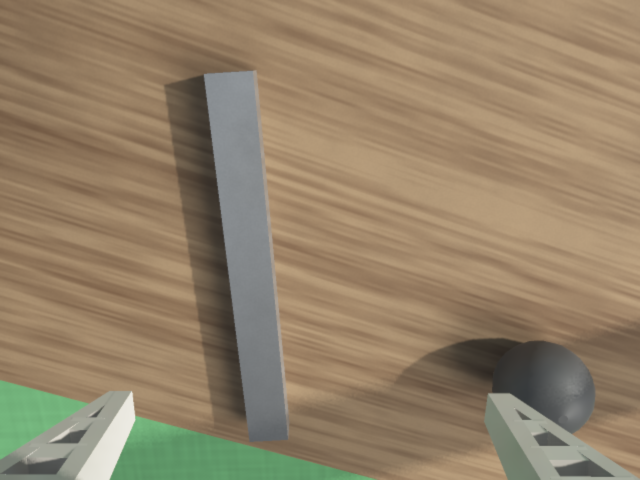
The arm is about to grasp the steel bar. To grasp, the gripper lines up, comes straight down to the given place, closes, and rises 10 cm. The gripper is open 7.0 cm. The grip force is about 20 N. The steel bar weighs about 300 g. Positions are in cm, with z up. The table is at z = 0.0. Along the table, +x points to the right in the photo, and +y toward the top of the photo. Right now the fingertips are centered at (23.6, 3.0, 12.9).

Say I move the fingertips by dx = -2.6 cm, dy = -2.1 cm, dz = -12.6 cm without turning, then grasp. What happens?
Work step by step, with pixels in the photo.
Open fingertips: (171, 267) and (332, 269)
Their height above the table: 0.3 cm
Way in: clear.
The fingers overlap it by 1.0 cm from their tips.
Width at the pads: 1.8 cm
Once gripped, the pads press on it head-on.
Weight: about 300 g
Center of mass: (252, 272), 0.1 cm horizontally from the middle of where it's gripped
The pads can hold that.
Answer: It's held firmly, and lifts cleanly.

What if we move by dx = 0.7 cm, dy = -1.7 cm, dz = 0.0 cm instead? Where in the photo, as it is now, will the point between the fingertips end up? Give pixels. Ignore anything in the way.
(344, 475)
